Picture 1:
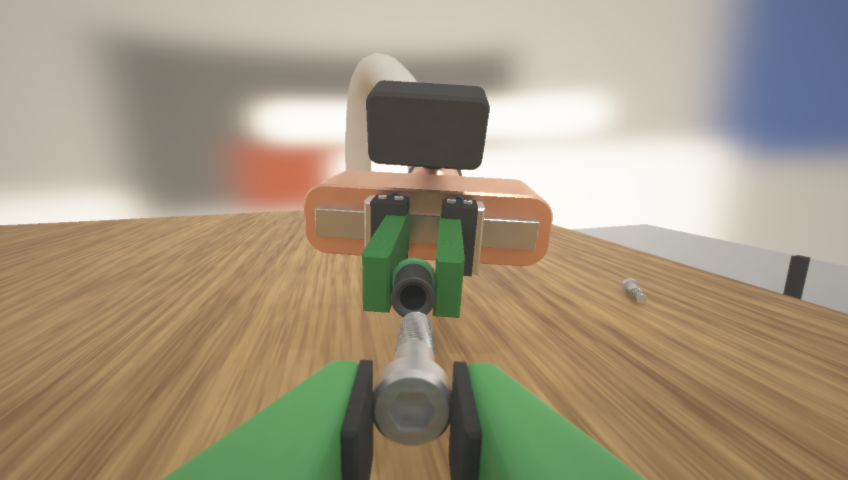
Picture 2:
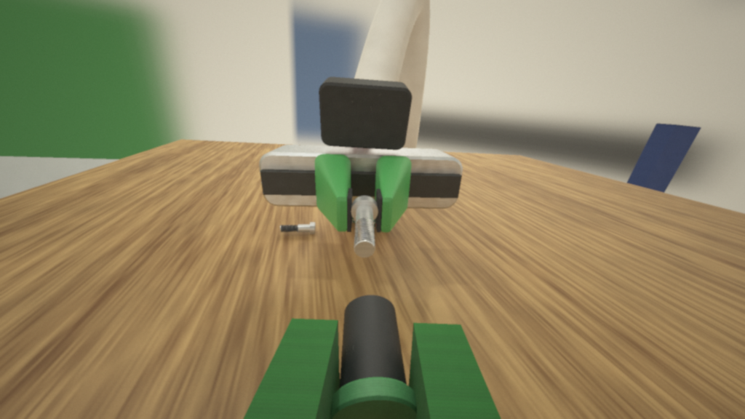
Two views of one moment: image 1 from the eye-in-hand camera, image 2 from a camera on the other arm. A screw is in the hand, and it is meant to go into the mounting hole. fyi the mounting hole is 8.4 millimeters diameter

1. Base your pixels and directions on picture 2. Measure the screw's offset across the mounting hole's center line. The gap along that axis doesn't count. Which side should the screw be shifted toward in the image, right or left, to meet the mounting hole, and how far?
Right, 0.9 mm
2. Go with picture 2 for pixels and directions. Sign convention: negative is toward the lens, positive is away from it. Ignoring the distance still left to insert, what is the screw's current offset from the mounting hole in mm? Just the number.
-1.4
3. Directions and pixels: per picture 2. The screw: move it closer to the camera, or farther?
Farther
